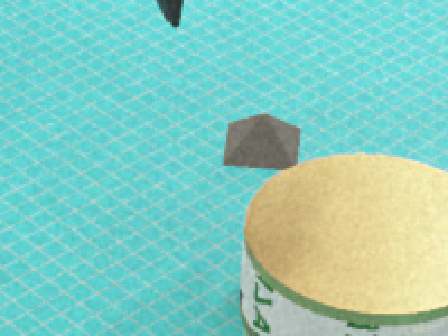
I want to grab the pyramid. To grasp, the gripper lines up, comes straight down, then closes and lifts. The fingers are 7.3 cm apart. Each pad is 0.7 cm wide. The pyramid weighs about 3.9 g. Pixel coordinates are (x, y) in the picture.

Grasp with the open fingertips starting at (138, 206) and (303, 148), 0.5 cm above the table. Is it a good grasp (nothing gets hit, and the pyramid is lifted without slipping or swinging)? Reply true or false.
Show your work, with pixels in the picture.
Way in: clear.
The fingers overlap it by 0.1 cm from their tips.
They only catch its edge, so the first finger pushes it aside.
Answer: false
